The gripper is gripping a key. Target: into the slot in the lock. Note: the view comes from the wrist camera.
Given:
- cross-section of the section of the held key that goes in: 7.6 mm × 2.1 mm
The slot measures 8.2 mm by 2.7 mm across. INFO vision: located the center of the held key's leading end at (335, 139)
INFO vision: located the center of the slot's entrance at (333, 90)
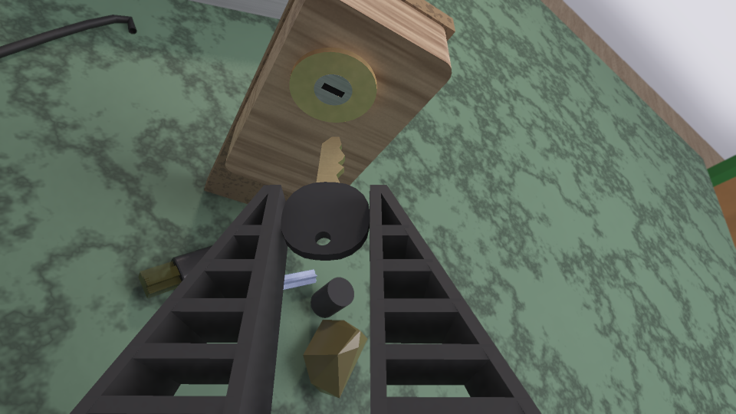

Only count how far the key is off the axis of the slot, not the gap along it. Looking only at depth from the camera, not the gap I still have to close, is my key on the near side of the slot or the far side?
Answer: It's on the near side.
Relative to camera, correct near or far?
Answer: Far
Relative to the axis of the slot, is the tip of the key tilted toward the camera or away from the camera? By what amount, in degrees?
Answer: away, 1°
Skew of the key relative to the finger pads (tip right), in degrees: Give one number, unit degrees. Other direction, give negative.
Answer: 2
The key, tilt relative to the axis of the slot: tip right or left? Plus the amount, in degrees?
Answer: right, 2°
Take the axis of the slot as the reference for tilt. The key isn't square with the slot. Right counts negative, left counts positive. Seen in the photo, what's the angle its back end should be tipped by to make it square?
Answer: -2°
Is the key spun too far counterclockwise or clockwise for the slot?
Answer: Counterclockwise
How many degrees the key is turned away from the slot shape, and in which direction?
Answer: 31° counterclockwise
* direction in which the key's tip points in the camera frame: [0.05, -0.81, 0.59]
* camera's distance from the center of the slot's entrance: 15.0 cm
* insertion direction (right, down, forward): [0.02, -0.82, 0.57]
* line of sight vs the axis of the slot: 40°
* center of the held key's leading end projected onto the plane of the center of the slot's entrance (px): (340, 79)
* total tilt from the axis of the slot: 2°
